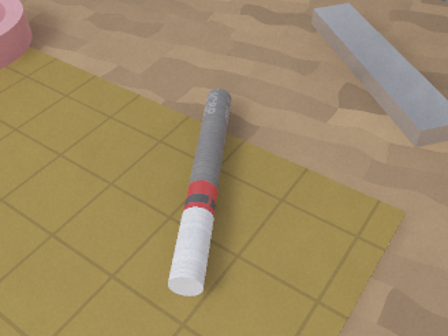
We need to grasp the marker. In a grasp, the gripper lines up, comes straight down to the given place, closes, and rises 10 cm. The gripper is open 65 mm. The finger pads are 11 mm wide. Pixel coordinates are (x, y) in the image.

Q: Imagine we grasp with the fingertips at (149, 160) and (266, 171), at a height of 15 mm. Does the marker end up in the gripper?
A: No.
